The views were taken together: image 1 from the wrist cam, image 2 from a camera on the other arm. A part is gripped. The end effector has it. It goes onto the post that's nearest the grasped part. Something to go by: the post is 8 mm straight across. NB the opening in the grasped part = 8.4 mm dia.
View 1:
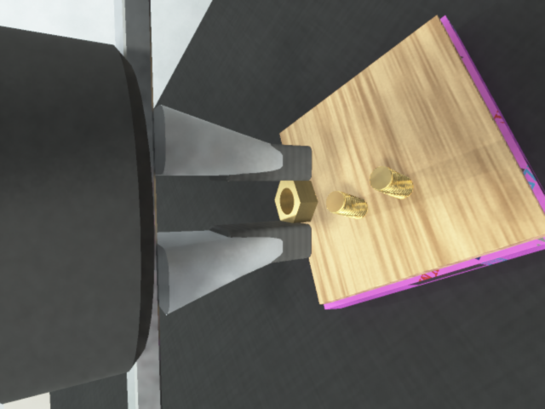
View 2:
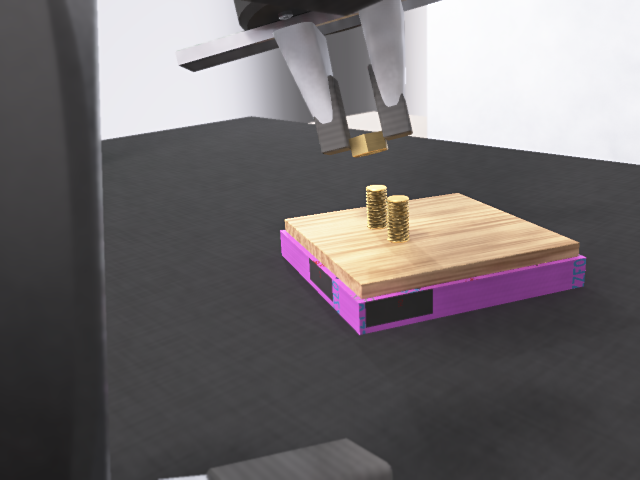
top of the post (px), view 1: (334, 201)
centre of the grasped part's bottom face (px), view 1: (304, 200)
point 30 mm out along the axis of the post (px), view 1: (272, 183)
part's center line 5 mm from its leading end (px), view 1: (291, 201)
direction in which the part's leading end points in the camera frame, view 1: [0.87, -0.04, 0.50]
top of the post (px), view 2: (376, 187)
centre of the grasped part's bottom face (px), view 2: (370, 153)
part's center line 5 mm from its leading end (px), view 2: (367, 140)
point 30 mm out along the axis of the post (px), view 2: (374, 105)
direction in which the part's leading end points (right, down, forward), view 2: [0.23, 0.97, 0.04]
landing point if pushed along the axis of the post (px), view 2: (371, 185)
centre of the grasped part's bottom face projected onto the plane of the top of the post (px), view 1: (327, 206)
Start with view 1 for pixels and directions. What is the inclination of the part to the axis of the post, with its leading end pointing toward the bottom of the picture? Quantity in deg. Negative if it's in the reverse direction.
-14.5
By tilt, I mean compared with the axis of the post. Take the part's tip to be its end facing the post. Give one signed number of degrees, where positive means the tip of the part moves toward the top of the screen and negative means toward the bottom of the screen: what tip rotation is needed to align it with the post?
-14.5
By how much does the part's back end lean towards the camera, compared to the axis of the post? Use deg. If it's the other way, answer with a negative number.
-12.2
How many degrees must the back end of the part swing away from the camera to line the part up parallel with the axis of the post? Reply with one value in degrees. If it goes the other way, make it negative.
-12.2
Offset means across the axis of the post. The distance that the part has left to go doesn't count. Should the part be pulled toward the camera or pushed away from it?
pulled
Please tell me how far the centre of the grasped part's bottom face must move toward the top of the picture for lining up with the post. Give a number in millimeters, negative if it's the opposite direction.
2.3
